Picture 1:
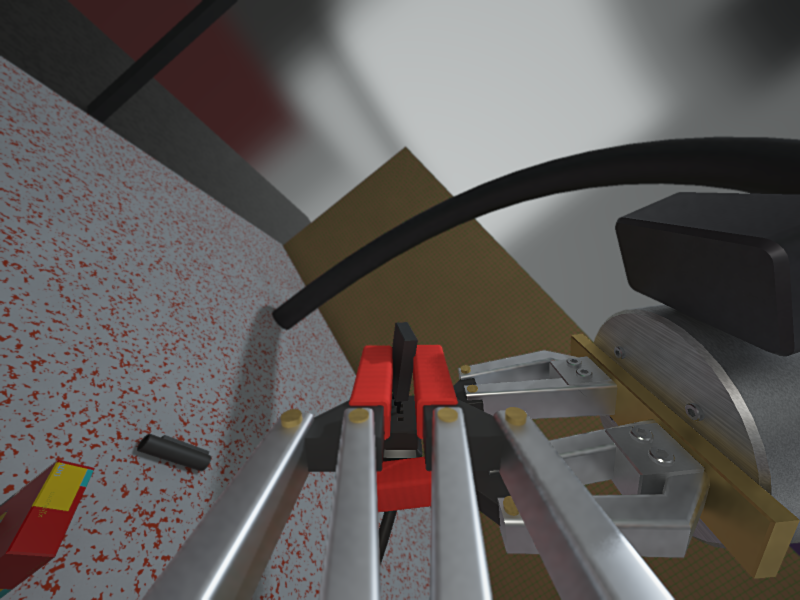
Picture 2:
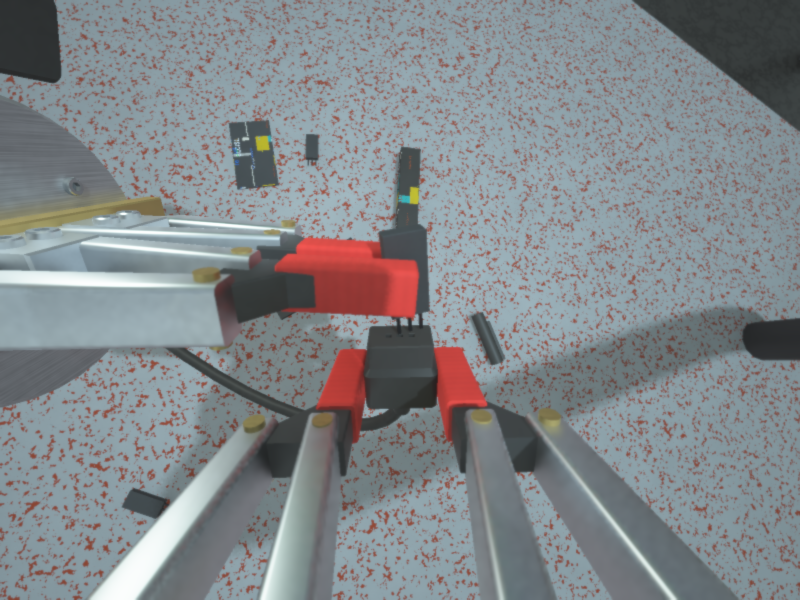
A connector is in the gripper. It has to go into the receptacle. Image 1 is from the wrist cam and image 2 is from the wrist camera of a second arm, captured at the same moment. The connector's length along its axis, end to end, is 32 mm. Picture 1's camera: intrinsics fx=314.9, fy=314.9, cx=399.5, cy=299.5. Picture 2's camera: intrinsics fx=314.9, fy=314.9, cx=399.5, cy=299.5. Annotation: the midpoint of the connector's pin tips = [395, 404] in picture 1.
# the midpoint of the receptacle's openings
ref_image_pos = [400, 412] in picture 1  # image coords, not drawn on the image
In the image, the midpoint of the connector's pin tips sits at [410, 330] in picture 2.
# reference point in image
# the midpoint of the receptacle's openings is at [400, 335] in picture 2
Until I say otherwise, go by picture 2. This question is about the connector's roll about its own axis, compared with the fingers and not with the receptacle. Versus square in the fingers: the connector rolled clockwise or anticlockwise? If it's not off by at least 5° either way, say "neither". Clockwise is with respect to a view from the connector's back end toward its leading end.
anticlockwise

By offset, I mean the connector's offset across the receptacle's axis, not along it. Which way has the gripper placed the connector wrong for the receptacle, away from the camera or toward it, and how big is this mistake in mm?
Away from the camera, 2 mm.

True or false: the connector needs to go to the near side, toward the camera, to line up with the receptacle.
True

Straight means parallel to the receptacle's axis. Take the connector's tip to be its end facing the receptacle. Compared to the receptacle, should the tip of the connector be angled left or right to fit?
Left.

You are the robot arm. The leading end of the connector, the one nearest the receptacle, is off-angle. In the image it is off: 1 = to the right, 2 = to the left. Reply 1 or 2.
1

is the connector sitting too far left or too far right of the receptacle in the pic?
too far right

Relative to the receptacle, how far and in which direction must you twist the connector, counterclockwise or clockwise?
Twist it 16° clockwise.

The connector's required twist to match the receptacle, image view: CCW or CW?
CW

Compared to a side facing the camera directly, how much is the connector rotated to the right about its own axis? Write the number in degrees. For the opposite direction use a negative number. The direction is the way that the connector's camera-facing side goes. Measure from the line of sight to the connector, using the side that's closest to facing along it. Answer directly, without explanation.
+15

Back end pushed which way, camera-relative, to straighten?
Away from the camera.

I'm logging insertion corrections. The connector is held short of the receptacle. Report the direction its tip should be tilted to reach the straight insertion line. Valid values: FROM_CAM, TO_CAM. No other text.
TO_CAM
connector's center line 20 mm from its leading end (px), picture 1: [401, 360]
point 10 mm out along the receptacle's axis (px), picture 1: [400, 389]
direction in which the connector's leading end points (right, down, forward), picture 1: [-0.12, 0.90, 0.42]
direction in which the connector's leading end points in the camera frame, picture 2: [0.08, 0.84, 0.53]
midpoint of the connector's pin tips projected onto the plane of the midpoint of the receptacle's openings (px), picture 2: [410, 331]
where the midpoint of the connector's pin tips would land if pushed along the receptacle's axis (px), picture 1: [395, 406]

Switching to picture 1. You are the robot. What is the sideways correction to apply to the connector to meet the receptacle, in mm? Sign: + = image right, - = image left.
+2 mm

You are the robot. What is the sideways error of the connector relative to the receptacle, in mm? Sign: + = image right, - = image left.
-2 mm
